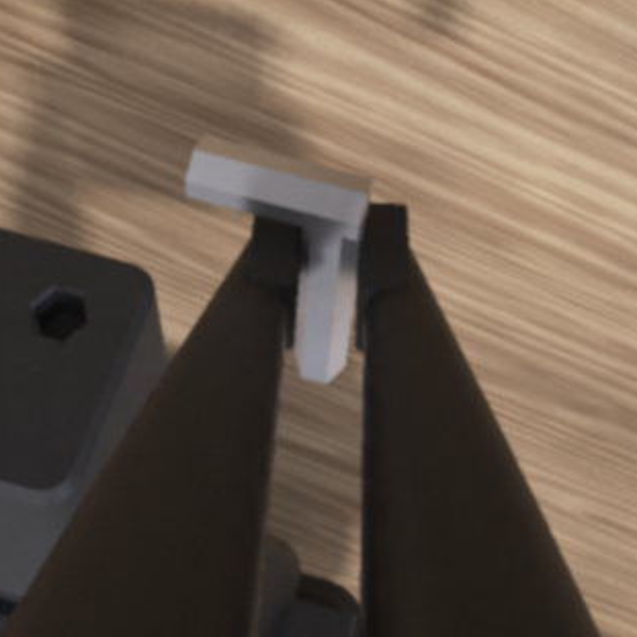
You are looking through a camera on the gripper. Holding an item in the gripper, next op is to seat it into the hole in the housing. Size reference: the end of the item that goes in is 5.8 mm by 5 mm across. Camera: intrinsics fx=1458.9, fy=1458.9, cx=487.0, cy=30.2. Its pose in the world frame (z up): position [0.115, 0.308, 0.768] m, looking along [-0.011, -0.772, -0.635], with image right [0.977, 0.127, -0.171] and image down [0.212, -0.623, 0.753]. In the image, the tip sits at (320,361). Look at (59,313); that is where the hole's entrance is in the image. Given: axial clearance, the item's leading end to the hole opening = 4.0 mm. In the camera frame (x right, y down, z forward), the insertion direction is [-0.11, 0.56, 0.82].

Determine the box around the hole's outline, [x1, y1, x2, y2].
[32, 289, 86, 339]
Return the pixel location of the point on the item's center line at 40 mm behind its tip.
(335,190)
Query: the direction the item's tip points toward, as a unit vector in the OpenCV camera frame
[-0.13, 0.57, 0.81]
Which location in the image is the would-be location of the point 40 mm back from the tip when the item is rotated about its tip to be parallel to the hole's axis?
(328,193)
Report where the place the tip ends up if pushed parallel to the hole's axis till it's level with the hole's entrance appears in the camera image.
(319,374)
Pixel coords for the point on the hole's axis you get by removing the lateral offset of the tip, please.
(54,299)
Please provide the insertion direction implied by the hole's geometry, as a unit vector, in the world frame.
[0.00, -1.00, -0.08]
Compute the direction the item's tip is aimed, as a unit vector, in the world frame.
[-0.01, -1.00, -0.07]
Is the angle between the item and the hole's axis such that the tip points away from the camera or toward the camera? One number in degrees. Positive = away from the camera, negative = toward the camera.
0
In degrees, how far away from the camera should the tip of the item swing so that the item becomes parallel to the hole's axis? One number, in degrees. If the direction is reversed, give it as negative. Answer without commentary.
0
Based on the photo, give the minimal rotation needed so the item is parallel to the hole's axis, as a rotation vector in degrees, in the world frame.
[1, 0, 1]
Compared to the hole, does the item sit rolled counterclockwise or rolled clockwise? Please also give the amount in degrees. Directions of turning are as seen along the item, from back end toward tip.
counterclockwise, 1°
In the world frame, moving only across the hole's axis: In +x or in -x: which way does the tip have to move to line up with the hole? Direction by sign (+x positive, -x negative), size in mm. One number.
-31
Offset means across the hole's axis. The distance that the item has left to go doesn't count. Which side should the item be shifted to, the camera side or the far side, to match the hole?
The far side, 13 mm.
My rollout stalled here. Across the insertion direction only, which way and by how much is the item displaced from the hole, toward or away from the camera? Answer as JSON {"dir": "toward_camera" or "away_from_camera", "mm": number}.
{"dir": "toward_camera", "mm": 13}
